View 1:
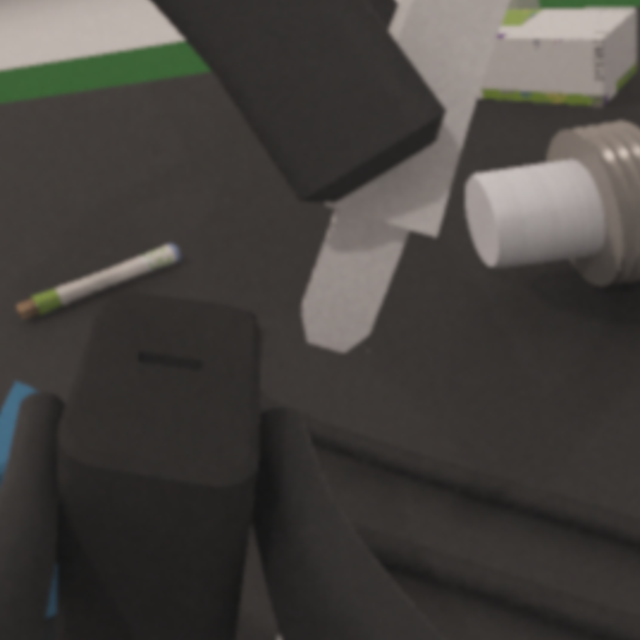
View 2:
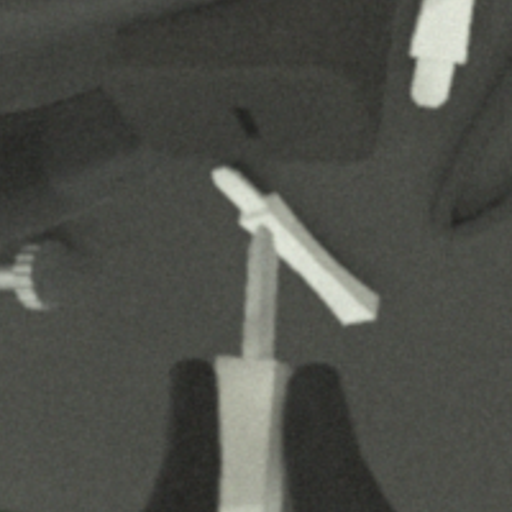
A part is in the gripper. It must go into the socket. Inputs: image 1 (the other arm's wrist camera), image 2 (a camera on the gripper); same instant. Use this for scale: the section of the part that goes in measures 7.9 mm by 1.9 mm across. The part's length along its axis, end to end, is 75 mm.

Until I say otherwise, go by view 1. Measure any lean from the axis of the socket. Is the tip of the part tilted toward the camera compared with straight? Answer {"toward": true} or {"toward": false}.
{"toward": true}
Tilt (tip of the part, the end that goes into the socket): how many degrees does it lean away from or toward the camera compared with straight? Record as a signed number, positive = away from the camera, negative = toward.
-4°
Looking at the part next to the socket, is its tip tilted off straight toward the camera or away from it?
Its tip is tilted off toward the camera.
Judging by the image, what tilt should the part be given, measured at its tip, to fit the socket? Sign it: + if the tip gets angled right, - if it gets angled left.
10°
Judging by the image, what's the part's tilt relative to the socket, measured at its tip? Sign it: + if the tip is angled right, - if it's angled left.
-10°
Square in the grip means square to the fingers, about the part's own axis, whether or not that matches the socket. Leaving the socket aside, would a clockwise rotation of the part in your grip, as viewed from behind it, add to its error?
No
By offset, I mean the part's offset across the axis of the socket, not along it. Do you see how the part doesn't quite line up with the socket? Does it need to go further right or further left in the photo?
It needs to go further left.
